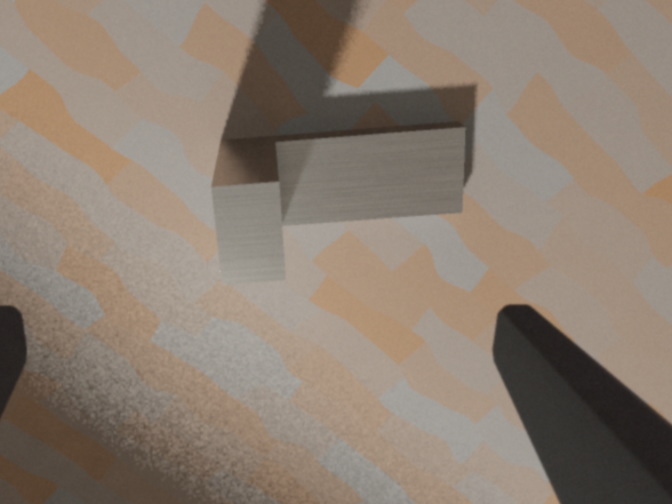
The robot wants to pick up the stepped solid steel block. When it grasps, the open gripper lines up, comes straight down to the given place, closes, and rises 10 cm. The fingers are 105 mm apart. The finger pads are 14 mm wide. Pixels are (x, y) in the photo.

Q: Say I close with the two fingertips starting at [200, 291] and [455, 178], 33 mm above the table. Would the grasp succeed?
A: No.
